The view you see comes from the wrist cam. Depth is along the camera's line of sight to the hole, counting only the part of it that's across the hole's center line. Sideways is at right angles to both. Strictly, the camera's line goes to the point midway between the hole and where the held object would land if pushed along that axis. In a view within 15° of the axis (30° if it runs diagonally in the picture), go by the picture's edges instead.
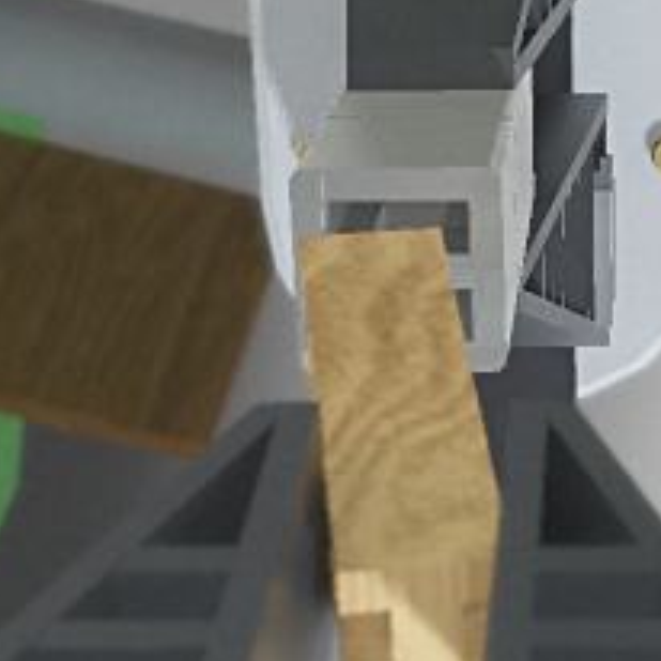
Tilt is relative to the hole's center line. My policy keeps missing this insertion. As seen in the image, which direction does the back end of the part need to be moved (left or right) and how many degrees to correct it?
Left, 14.5 degrees

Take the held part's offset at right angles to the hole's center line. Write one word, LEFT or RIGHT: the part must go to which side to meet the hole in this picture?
RIGHT

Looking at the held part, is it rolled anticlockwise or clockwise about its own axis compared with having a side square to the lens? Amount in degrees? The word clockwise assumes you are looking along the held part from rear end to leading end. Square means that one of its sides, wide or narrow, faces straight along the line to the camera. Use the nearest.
5.2° clockwise

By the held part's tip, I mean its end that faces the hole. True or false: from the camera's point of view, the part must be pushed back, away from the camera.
True

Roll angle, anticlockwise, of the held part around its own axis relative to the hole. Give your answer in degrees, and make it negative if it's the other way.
0.0

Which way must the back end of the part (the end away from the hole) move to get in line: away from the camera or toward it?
Toward it
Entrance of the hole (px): (399, 271)
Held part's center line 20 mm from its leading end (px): (398, 455)
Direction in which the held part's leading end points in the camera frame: [-0.16, -0.60, 0.79]
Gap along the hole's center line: 17.4 mm
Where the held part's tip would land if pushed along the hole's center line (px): (396, 230)
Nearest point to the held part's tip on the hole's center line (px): (375, 339)
